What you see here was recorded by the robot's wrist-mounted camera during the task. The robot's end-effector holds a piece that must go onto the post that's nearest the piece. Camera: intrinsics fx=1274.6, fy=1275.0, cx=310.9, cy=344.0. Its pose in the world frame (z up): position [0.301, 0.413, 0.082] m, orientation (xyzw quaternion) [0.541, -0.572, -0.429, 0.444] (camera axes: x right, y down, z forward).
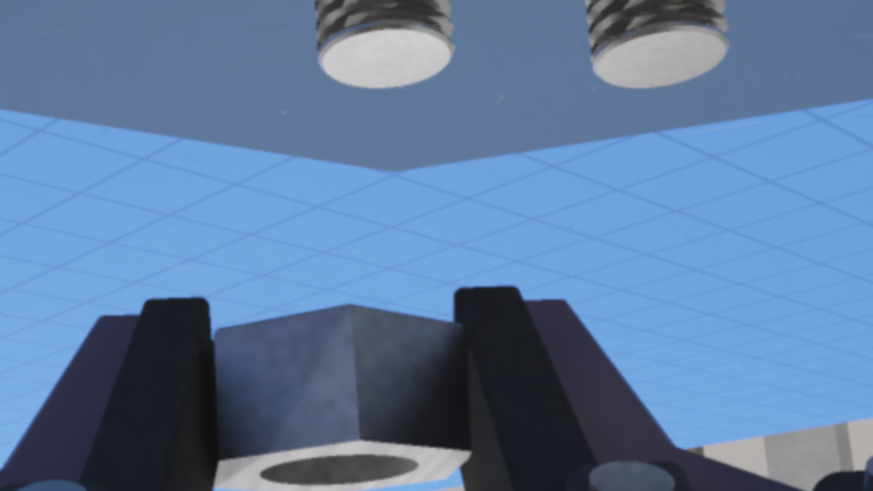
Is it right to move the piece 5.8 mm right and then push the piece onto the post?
No. Tilt the piece's rear end 2 degrees away from the camera, pivoting on its leading end. Then make that move, and push it straight on.

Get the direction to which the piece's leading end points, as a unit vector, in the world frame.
[-0.04, 0.02, -1.00]

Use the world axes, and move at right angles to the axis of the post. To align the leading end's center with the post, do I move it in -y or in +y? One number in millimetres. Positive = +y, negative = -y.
-5.8

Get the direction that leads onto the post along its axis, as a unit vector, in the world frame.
[0.00, 0.00, -1.00]

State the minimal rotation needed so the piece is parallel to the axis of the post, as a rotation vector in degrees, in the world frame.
[-1, -2, 0]

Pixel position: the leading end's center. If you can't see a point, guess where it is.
(331, 345)

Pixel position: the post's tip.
(386, 60)

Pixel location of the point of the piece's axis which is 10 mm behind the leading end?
(339, 468)

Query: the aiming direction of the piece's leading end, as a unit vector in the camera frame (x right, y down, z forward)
[-0.06, -0.96, 0.28]

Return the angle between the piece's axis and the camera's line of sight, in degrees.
74

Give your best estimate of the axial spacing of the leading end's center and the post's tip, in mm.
24.8

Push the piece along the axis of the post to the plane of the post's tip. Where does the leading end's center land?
(317, 62)

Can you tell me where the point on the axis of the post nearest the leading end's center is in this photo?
(403, 343)
